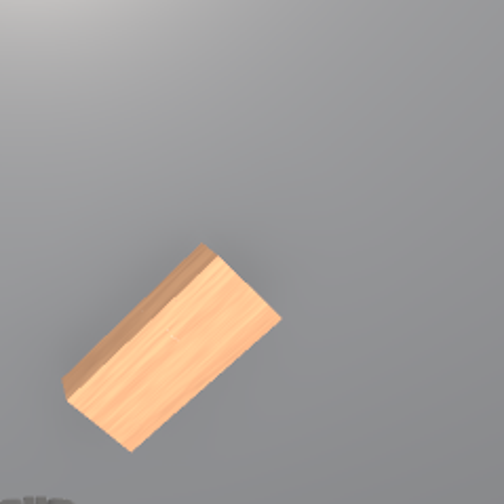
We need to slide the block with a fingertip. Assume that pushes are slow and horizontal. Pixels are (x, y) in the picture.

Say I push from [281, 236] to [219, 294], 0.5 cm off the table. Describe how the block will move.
It slides along with almost no turn.
